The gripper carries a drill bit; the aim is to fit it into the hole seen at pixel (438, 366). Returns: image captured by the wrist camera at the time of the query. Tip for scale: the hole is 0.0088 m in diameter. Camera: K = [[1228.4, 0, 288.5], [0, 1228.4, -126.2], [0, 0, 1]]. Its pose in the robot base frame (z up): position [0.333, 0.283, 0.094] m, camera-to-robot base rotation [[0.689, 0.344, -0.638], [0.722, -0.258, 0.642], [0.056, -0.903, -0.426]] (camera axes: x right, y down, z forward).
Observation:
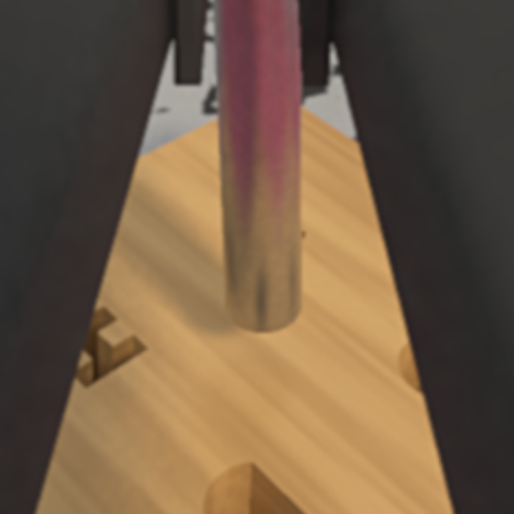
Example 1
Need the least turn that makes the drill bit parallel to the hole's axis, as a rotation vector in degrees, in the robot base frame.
[-3, 2, 0]
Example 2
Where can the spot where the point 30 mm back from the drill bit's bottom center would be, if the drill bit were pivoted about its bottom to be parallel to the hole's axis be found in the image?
(279, 68)
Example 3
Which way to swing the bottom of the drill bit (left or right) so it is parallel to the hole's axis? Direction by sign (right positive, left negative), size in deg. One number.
-3.7
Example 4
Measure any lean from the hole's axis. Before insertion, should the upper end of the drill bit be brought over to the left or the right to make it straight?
right
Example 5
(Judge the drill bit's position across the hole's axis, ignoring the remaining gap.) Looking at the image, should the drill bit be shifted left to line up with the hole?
No
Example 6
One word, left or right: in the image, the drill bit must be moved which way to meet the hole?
right
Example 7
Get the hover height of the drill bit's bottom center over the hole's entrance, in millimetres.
7.5 mm
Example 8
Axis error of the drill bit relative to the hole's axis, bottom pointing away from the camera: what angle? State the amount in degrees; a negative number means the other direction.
0.6
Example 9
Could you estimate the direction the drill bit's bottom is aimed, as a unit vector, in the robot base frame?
[0.04, 0.05, -1.00]
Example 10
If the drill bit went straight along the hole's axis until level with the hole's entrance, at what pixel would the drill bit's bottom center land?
(260, 362)
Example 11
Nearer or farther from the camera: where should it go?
farther
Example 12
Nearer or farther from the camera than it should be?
nearer
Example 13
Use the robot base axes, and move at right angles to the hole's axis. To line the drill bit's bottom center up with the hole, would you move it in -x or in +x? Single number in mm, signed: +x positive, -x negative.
12.8
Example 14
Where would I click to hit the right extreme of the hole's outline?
(479, 371)
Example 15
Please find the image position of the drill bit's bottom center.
(263, 309)
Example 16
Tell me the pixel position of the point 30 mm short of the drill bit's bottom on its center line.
(258, 69)
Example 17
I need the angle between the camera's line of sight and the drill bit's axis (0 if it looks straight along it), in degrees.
45.1°
